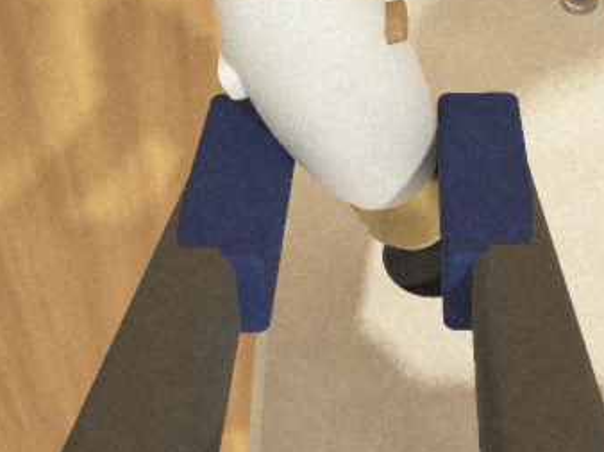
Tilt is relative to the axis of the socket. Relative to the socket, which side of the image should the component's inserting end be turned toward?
Left
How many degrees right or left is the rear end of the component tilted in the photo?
19° left.
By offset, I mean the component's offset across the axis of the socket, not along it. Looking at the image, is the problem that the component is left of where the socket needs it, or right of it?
It's left of it.
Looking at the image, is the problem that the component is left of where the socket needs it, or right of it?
It's left of it.
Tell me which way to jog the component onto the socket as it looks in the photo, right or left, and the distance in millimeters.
Right, 1 millimeter
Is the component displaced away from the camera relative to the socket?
No
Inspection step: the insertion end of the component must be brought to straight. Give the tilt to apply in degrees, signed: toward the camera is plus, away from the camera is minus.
-2°
